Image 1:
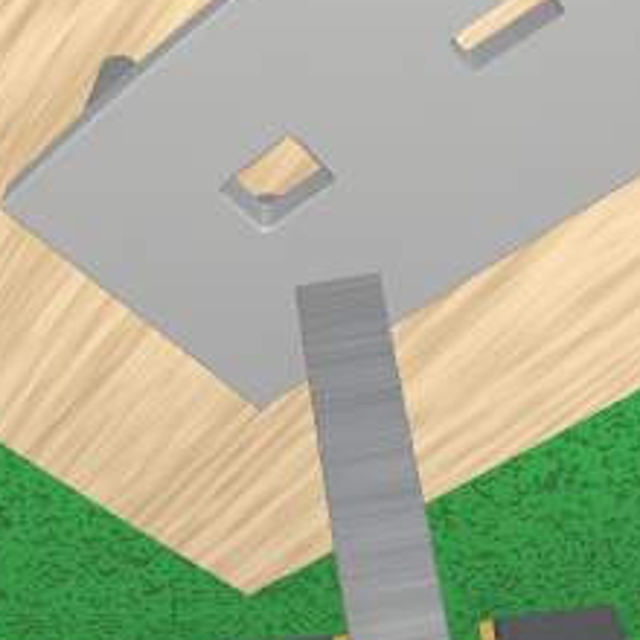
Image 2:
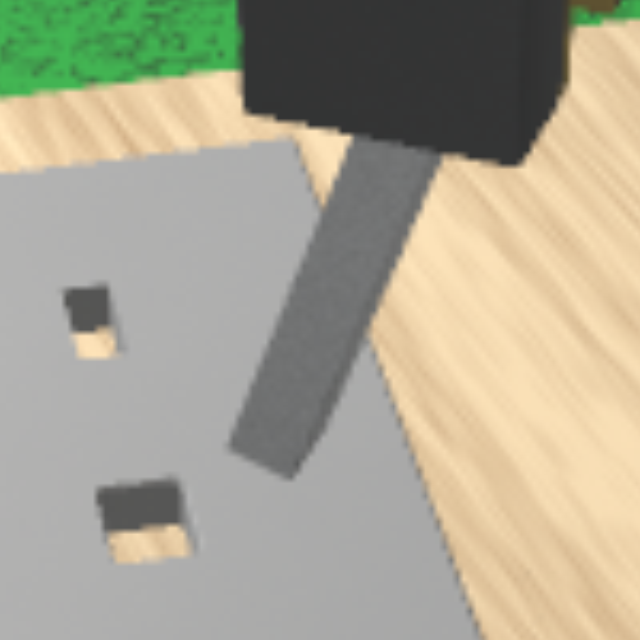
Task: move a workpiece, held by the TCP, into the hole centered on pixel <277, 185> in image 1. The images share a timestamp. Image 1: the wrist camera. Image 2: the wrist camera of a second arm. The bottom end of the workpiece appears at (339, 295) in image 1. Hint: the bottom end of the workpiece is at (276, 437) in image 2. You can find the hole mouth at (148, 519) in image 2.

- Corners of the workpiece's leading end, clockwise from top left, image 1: (294, 286), (378, 272), (381, 304), (301, 317)
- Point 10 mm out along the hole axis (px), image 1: (275, 248)
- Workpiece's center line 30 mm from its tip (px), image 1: (393, 606)
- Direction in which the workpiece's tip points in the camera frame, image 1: [-0.16, -0.89, 0.42]
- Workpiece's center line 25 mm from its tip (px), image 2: (387, 172)
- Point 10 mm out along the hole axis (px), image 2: (144, 414)
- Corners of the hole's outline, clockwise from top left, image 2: (96, 489), (180, 478), (201, 551), (115, 562)
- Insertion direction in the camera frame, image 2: [0.05, 0.73, 0.68]
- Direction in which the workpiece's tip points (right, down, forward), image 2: [-0.25, 0.66, 0.70]
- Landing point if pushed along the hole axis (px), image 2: (276, 509)
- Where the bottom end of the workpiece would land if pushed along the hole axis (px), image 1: (336, 252)

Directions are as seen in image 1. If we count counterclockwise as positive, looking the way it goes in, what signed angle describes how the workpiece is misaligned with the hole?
-33°

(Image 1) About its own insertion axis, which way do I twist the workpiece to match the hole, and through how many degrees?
Counterclockwise, through 33 degrees.

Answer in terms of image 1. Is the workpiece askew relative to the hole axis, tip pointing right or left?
Left

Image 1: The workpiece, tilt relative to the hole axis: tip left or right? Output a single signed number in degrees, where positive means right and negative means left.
-6

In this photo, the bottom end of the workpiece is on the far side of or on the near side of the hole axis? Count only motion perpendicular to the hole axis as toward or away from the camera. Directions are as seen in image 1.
Far side

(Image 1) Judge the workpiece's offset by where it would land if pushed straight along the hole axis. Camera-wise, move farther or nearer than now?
Nearer

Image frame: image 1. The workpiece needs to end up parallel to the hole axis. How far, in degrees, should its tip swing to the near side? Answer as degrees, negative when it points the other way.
-17

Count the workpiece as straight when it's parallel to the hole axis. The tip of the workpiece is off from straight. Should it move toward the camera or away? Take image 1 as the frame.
away

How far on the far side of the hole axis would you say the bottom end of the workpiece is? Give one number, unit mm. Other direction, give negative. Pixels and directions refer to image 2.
0.9

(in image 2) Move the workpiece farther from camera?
No
